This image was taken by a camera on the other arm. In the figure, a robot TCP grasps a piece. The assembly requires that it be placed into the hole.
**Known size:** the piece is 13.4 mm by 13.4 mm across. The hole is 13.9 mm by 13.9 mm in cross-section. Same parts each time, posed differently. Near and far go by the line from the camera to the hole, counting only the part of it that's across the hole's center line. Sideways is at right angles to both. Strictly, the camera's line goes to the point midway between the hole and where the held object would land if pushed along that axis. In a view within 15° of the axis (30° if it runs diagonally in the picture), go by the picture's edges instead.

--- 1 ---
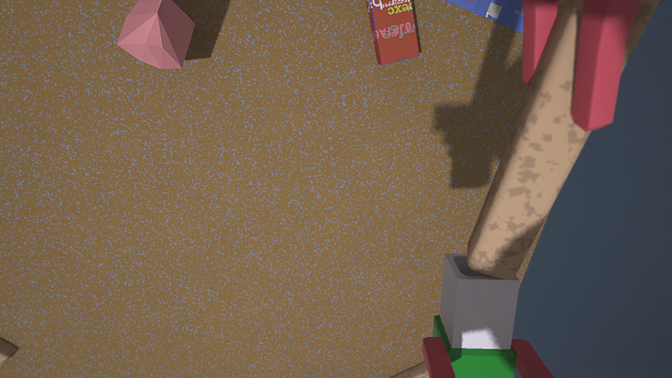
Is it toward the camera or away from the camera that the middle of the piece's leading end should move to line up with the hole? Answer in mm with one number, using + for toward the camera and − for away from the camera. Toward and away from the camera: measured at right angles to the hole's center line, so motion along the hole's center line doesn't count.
-3.1

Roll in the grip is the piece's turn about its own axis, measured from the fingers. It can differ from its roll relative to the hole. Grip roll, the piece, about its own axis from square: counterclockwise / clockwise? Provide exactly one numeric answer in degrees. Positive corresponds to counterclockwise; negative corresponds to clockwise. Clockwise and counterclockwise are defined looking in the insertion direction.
-22

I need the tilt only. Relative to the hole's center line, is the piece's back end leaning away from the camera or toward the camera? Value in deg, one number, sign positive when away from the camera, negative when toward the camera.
-16

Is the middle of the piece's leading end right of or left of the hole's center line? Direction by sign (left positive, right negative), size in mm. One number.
-2.7

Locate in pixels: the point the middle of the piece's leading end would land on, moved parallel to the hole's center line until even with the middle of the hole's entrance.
(488, 271)

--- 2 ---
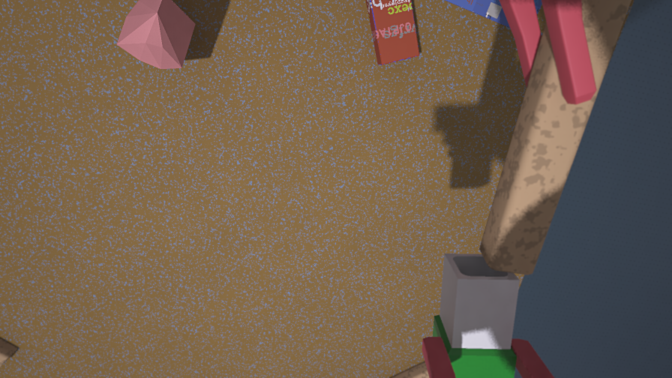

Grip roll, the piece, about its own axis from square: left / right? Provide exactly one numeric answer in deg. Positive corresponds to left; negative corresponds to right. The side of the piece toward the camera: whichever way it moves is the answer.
0

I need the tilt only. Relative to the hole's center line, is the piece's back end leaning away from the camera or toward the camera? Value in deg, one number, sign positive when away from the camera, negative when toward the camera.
-3

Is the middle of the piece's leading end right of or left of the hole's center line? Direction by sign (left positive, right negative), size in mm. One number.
-6.9

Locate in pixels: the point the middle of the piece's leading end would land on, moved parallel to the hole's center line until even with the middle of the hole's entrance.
(503, 266)

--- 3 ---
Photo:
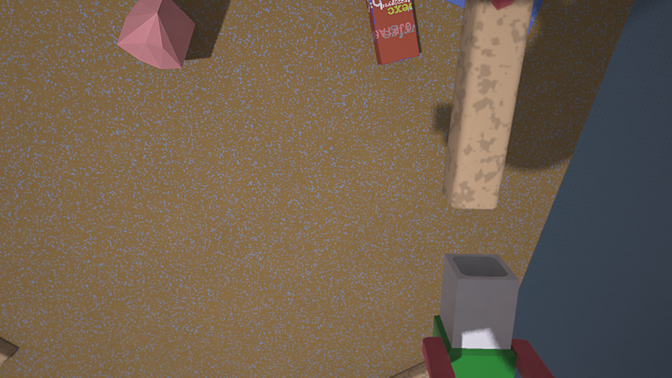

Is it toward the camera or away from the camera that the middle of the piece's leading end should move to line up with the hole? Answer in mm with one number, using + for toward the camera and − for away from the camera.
-1.9

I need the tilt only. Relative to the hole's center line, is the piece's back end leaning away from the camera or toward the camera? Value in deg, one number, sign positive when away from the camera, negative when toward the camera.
-5

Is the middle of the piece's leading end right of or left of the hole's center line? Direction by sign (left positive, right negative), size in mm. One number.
4.9

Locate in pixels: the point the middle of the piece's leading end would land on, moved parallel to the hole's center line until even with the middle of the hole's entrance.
(462, 265)

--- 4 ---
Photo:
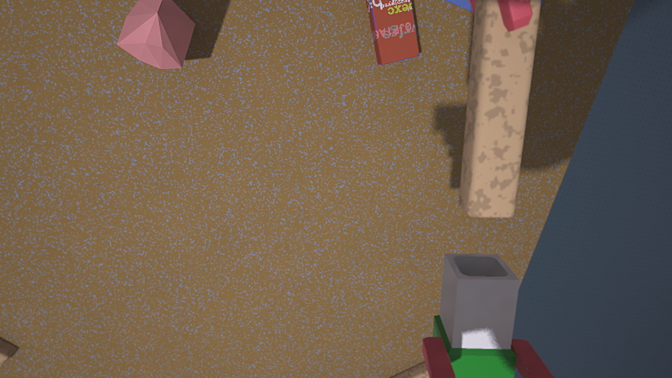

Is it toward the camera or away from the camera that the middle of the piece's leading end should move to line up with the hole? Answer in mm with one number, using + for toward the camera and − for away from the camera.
0.0

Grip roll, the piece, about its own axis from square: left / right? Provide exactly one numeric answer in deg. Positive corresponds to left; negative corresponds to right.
0

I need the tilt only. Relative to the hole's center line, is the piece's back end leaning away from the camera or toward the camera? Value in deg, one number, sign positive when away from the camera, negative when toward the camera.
0

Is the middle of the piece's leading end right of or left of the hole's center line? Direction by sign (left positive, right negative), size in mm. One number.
0.0

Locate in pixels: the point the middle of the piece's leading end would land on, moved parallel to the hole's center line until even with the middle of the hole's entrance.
(479, 265)

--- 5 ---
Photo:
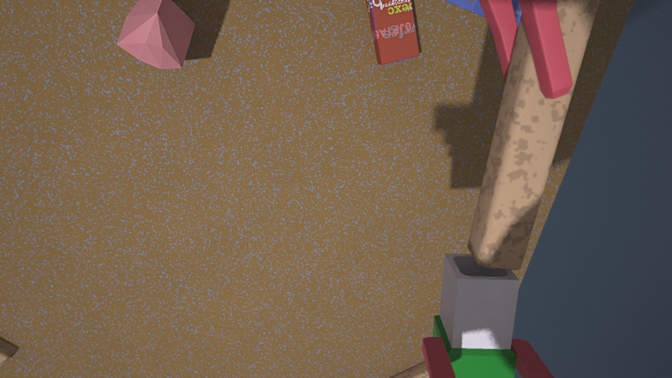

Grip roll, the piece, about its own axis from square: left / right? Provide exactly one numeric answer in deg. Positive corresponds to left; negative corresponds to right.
0

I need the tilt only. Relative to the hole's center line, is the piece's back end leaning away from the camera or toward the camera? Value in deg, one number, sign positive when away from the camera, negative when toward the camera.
-3

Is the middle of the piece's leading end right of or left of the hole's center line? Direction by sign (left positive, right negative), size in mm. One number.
-3.6

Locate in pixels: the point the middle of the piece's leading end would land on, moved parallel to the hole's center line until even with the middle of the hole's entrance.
(491, 266)
